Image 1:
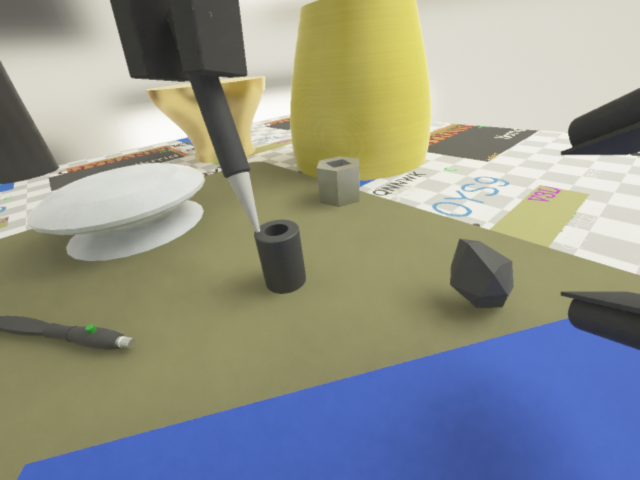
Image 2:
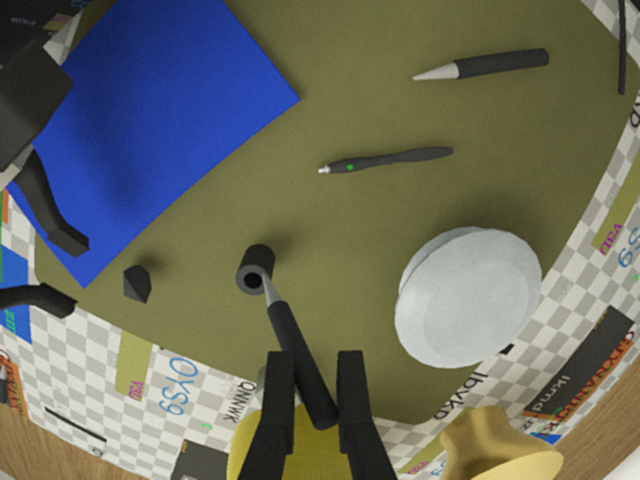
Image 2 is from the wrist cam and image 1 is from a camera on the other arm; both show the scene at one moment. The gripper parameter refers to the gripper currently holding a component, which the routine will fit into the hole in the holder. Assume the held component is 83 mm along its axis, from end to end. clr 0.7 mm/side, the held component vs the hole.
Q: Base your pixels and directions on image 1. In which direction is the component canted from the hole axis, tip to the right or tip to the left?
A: Right
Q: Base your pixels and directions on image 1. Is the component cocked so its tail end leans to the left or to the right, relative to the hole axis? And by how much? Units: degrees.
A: Left, 7°
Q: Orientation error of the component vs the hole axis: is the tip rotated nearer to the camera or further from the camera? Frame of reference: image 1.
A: Nearer
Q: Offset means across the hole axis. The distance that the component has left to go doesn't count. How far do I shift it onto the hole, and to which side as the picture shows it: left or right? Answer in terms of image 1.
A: 7.2 mm to the right
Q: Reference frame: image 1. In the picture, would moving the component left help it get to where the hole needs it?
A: No
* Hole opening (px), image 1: x=276, y=229
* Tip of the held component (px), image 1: x=258, y=231
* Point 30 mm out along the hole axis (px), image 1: x=261, y=154
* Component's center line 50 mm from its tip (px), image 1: x=213, y=104
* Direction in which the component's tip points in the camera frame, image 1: [0.30, 0.94, 0.14]
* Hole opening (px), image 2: x=252, y=280
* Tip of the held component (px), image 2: x=263, y=274
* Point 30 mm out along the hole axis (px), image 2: x=243, y=314
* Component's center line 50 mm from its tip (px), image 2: x=297, y=354
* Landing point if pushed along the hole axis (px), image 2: x=264, y=273
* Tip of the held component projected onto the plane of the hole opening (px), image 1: x=258, y=232
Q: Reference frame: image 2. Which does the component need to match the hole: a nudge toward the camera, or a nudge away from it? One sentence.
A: It needs a nudge away from the camera.
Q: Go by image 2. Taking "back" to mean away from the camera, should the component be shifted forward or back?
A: back
